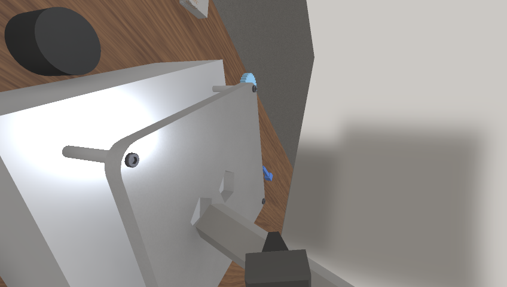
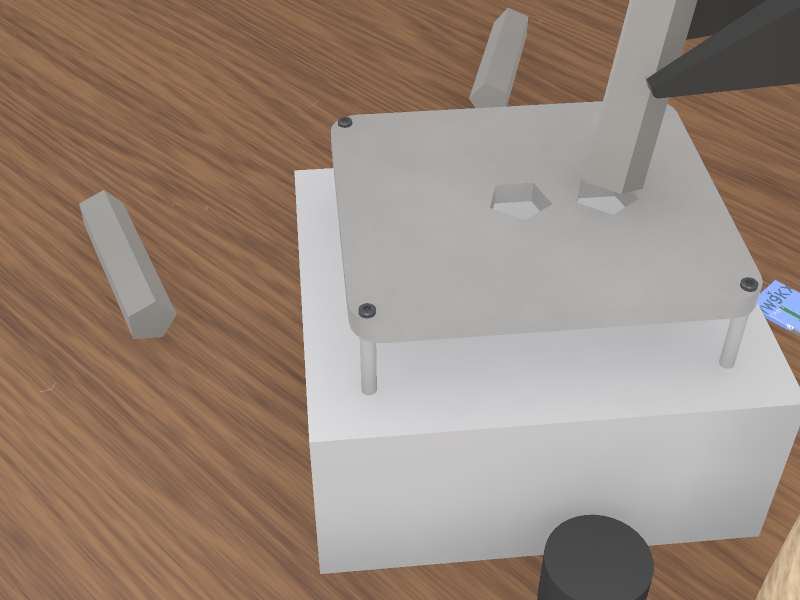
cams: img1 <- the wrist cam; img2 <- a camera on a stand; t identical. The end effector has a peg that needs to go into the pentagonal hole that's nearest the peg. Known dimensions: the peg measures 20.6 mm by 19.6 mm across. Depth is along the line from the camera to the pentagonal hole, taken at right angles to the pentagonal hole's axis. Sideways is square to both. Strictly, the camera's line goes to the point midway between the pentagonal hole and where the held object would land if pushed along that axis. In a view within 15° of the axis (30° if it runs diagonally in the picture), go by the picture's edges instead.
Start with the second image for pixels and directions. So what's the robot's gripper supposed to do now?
Tilt the peg's tail end 6° left and 18° towards the camera, pivoting on its tip. Shift the peg 1.0 mm left and 1.1 mm towards the camera. Then push it straight in.
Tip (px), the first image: (209, 218)
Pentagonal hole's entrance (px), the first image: (202, 214)
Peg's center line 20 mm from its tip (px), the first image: (239, 239)
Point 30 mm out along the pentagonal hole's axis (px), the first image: (254, 225)
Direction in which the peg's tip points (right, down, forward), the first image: [-0.82, -0.39, 0.41]
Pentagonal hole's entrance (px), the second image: (605, 194)
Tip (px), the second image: (610, 181)
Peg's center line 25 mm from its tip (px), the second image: (630, 110)
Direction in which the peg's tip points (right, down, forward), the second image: [-0.17, 0.88, 0.44]
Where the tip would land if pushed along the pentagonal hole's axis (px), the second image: (608, 192)
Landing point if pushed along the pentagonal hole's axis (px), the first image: (201, 217)
